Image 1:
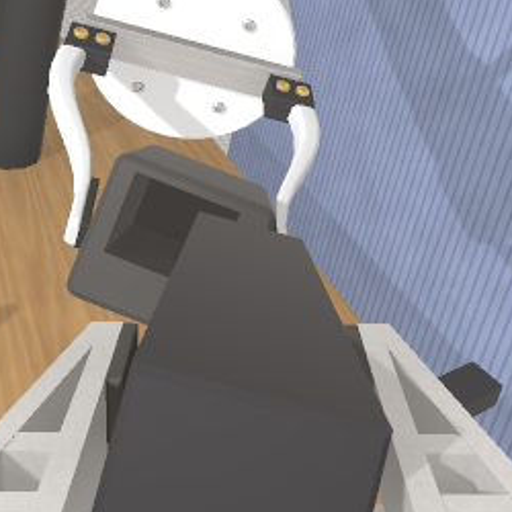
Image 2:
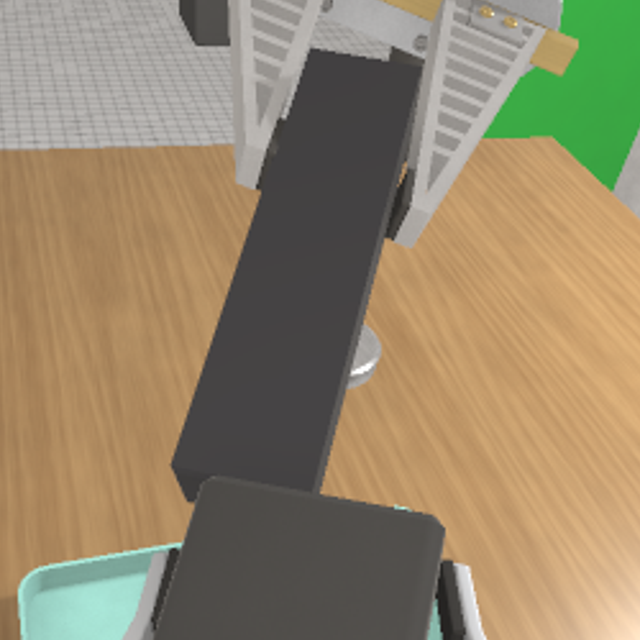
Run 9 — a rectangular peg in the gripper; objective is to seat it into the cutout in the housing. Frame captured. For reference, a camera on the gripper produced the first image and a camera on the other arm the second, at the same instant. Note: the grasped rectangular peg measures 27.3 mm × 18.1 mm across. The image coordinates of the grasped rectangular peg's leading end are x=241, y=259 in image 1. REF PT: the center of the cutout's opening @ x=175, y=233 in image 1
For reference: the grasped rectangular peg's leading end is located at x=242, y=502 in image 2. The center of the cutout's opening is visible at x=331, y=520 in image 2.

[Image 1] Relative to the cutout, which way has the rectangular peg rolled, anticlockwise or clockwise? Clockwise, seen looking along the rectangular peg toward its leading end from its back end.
Anticlockwise
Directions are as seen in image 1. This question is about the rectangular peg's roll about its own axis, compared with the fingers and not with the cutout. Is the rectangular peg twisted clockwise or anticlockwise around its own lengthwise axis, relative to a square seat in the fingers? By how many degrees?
Clockwise, 14 deg
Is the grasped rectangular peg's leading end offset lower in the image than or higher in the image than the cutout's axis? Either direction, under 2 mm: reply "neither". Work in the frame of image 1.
Lower
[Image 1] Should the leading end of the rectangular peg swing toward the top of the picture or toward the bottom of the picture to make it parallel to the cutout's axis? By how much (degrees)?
0 deg
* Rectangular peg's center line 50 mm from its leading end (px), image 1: x=240, y=313
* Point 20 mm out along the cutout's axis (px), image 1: x=167, y=248
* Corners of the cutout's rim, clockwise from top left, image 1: x=135, y=171, x=247, y=215, x=216, y=296, x=103, y=251
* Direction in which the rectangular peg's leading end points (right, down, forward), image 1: [-0.01, 0.07, 1.00]
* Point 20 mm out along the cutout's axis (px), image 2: x=353, y=428
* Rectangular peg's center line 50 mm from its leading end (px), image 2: x=303, y=294
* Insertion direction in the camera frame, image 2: [-0.24, 0.91, -0.35]
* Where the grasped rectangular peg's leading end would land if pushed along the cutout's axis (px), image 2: x=242, y=502
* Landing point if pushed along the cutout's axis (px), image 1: x=241, y=259
